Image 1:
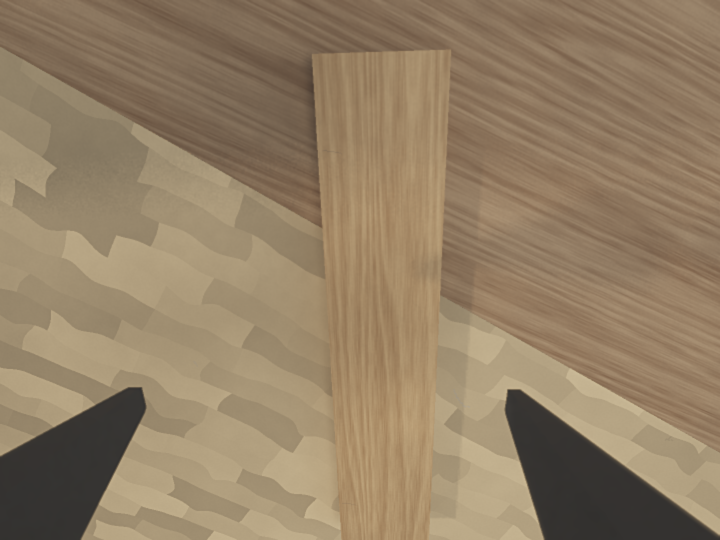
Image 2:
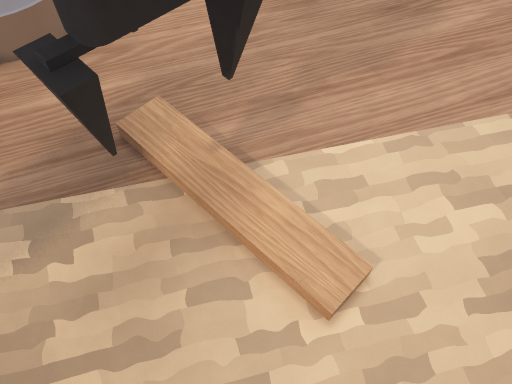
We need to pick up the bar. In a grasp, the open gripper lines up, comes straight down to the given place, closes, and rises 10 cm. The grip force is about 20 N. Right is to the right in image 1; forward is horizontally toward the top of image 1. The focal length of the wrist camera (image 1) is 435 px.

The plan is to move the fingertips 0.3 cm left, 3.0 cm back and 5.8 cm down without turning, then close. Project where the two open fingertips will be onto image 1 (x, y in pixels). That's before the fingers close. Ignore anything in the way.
(223, 364) and (442, 365)

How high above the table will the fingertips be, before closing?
2.0 cm

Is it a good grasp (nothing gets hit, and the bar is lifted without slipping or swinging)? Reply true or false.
false

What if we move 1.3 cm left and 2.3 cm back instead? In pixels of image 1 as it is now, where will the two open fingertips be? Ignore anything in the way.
(110, 472) and (442, 475)
